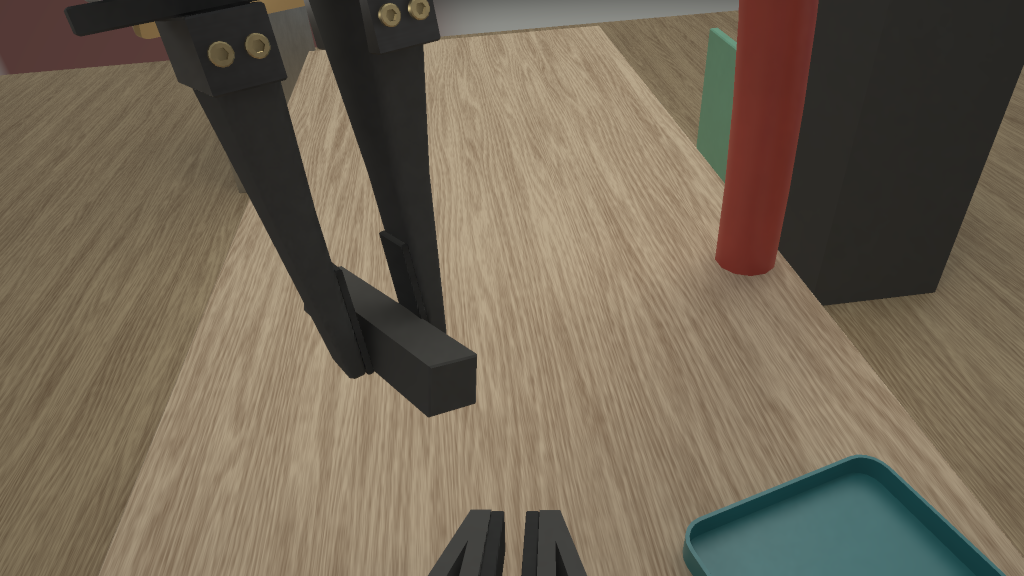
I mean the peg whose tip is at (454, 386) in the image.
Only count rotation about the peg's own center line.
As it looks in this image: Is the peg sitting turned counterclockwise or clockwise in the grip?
Clockwise
